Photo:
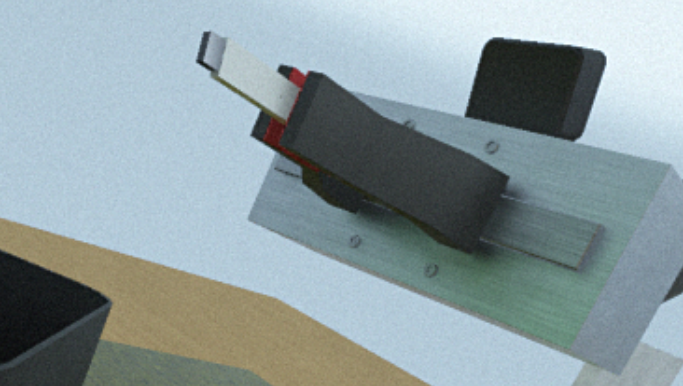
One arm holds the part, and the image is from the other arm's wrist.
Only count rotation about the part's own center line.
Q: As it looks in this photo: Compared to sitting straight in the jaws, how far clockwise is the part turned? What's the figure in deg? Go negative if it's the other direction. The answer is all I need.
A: -11.4
